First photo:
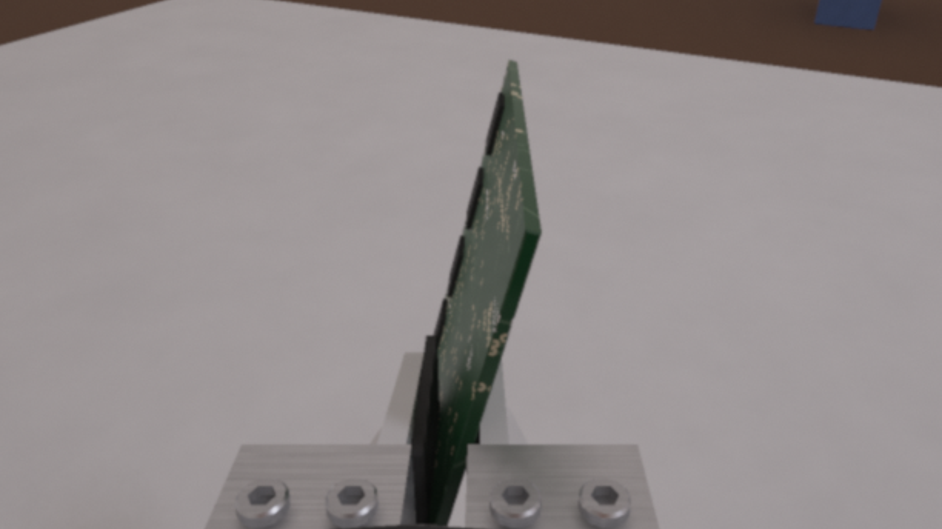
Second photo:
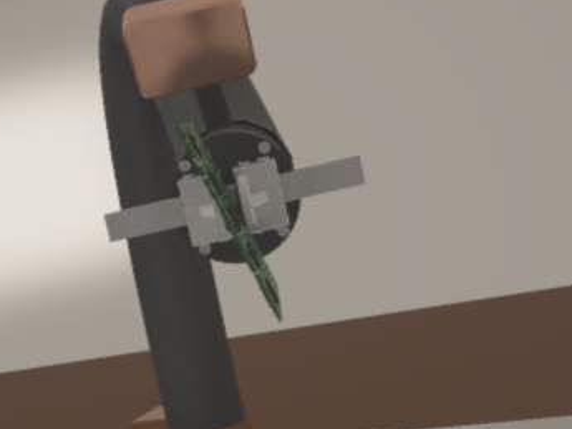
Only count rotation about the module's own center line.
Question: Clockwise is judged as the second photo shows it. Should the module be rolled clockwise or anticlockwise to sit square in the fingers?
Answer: Clockwise
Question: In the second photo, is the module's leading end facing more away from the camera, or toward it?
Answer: Toward
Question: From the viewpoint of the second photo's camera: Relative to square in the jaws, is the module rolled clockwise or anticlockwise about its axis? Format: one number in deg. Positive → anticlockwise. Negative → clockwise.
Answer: 14.5
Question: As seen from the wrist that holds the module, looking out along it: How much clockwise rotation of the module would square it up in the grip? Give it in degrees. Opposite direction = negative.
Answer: -14.5
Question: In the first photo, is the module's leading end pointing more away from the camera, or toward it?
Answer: Away
